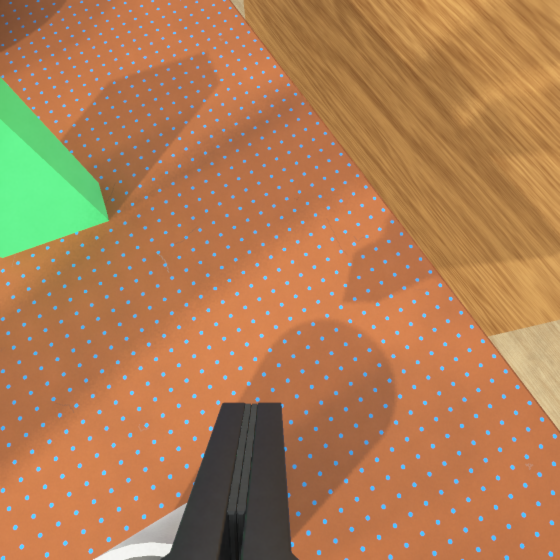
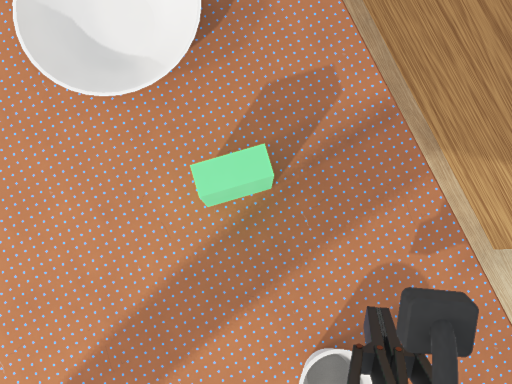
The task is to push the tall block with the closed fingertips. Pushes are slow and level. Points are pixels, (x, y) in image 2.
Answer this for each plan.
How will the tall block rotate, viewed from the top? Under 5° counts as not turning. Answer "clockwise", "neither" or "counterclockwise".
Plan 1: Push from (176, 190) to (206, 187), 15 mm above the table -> neither
